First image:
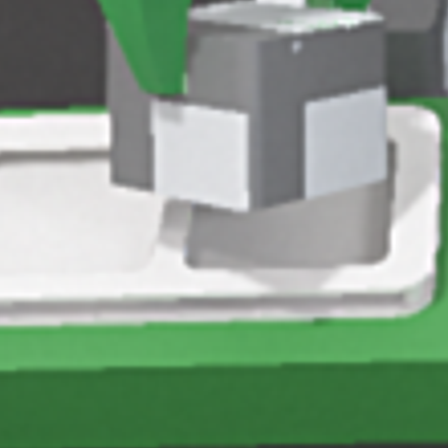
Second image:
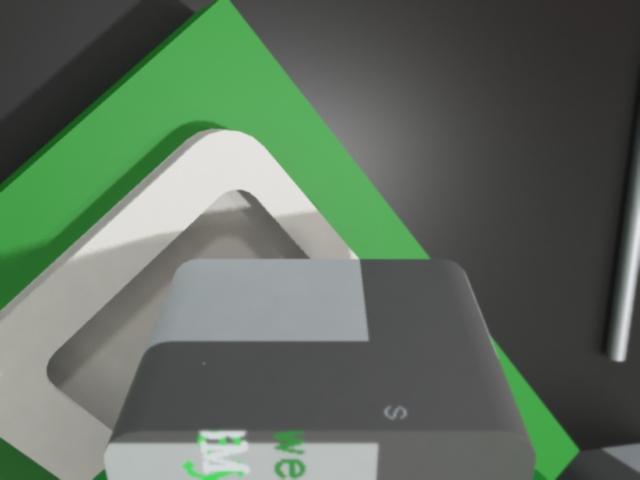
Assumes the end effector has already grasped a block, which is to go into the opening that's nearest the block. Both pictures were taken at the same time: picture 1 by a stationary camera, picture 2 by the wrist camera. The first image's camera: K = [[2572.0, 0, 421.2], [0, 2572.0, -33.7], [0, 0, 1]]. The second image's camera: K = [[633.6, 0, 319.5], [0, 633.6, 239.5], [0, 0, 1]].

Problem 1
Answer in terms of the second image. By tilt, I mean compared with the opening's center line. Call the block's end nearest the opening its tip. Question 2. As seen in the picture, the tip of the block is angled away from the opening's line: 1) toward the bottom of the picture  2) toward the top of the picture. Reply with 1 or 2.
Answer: 2
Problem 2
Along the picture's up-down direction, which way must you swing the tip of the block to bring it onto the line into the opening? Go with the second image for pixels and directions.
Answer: Downward
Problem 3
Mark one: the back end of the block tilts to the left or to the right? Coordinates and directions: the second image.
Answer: left
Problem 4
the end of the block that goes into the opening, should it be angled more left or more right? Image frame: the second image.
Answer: left
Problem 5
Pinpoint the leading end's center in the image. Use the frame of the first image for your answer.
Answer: (248, 180)
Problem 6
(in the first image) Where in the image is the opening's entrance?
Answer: (292, 201)
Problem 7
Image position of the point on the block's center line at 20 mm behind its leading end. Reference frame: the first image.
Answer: (247, 104)
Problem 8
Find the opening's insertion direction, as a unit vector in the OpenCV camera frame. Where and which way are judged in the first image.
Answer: [0.07, 0.82, 0.57]
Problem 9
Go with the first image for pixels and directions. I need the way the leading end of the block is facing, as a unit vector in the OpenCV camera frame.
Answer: [0.01, 0.99, 0.13]
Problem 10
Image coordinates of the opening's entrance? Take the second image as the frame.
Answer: (230, 357)
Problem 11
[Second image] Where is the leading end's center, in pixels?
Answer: (319, 376)
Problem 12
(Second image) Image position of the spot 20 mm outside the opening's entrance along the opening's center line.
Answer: (258, 396)
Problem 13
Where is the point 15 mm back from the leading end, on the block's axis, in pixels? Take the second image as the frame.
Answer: (319, 431)
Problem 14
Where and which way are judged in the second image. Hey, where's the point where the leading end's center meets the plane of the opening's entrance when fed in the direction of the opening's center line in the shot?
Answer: (291, 347)
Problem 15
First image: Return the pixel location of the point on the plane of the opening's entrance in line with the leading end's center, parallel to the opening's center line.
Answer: (255, 228)
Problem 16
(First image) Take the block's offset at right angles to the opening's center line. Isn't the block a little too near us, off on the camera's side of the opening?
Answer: Yes
